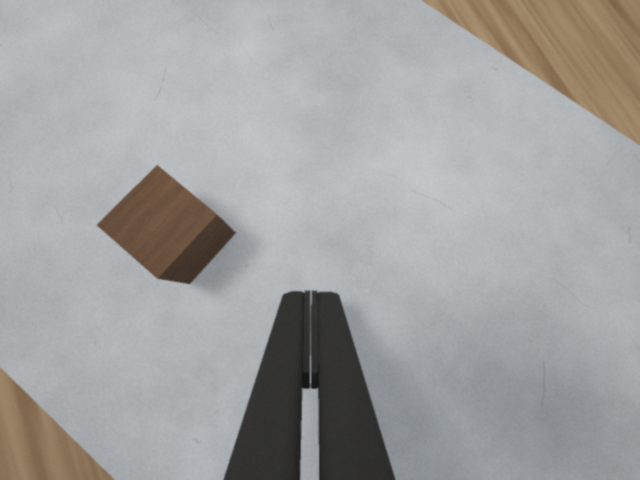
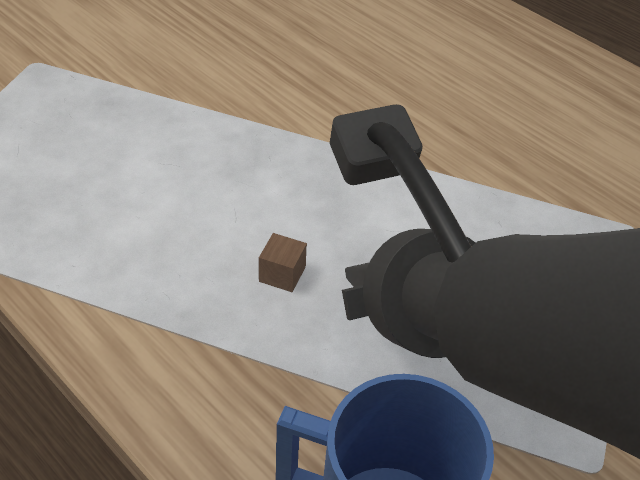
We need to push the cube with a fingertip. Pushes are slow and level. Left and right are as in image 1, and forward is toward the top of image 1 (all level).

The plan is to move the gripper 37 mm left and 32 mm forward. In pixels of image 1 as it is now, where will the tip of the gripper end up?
(208, 206)

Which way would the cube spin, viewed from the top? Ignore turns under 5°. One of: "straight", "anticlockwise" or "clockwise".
anticlockwise

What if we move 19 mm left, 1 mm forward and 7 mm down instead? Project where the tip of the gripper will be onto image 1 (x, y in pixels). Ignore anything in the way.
(259, 296)

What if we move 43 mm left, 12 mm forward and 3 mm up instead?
(181, 262)

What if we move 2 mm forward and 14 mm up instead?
(311, 290)

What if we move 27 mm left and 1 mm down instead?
(230, 298)

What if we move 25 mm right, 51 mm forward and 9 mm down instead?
(372, 169)
